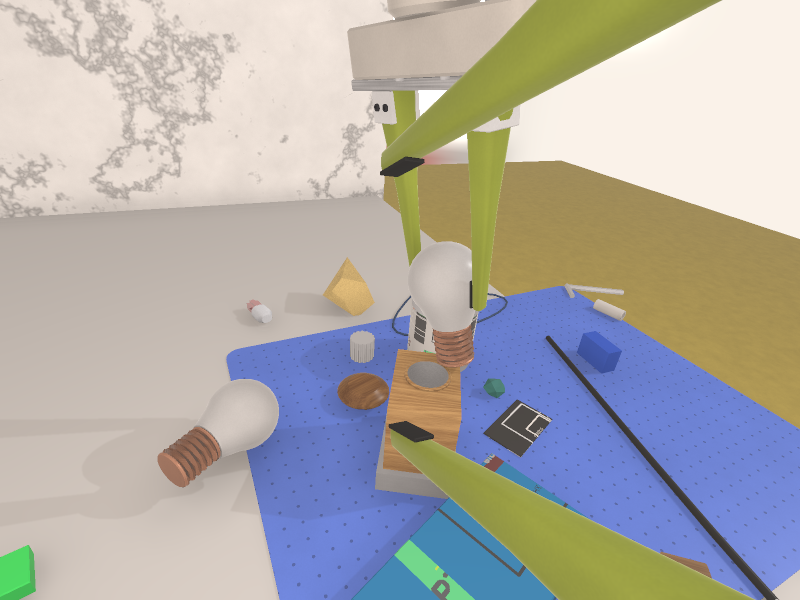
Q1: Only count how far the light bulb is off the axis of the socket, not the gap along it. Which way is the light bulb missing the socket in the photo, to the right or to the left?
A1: It's missing it to the right.
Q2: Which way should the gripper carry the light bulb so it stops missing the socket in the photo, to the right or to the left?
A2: It should carry it to the left.
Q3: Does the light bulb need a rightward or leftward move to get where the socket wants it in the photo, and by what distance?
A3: Leftward, 16.2 mm
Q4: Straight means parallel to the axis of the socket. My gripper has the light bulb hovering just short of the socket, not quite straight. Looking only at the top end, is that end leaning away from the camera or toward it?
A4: Away from the camera.
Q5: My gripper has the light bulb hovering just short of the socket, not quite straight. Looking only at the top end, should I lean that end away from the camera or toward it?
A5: Toward the camera.
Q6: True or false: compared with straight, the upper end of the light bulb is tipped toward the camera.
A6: False
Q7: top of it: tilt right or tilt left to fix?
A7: right
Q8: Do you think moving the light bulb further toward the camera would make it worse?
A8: No
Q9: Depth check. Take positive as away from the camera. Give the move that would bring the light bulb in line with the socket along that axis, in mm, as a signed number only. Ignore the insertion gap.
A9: -16.1
